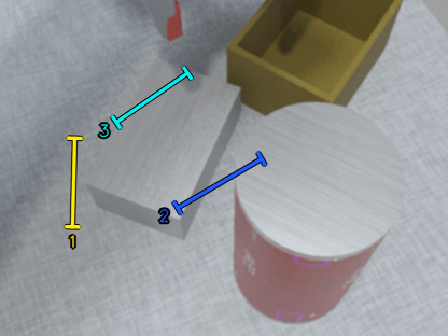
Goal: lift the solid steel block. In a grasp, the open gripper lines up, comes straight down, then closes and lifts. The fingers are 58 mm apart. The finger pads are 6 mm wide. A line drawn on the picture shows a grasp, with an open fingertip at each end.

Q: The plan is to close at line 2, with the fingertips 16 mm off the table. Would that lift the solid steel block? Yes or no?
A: No
